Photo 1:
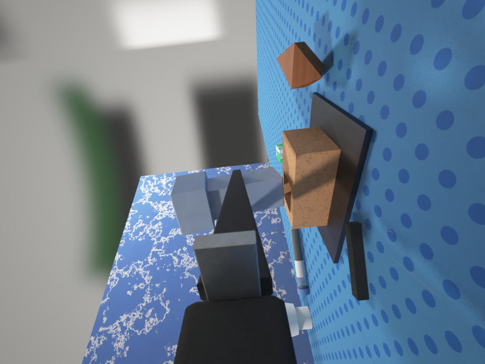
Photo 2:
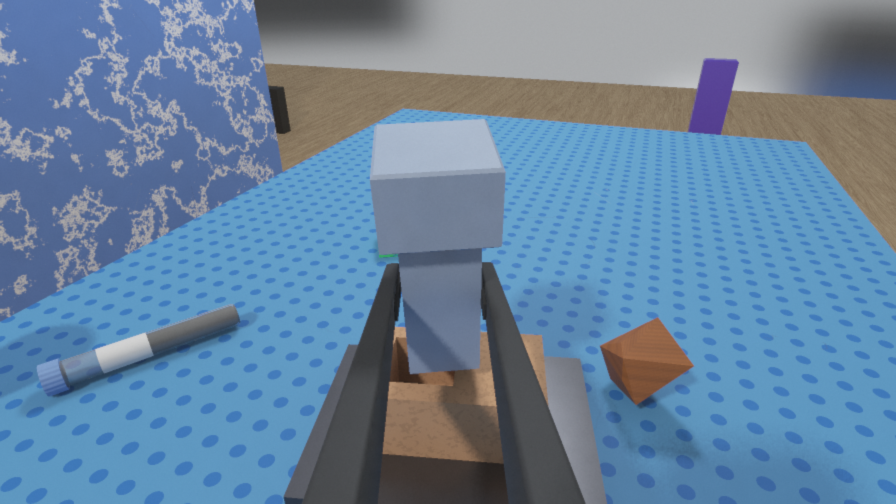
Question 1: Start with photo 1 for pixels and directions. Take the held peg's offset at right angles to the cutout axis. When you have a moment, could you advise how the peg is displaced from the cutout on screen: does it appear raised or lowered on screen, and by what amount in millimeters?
Raised, 7 mm
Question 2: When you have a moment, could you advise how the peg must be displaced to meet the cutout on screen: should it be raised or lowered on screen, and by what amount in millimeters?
Lowered, 7 mm
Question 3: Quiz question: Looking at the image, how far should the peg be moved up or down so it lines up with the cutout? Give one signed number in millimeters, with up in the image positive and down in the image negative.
-7 mm
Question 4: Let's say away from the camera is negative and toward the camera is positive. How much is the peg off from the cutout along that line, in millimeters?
+5 mm
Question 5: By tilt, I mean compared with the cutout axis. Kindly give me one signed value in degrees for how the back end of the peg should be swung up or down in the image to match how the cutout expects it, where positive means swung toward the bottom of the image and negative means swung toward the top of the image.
-5°
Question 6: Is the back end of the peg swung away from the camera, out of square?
No
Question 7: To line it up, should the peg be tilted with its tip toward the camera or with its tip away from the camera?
Tilt it 6° with its tip toward the camera.
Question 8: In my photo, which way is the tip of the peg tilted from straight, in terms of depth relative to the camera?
Away from the camera
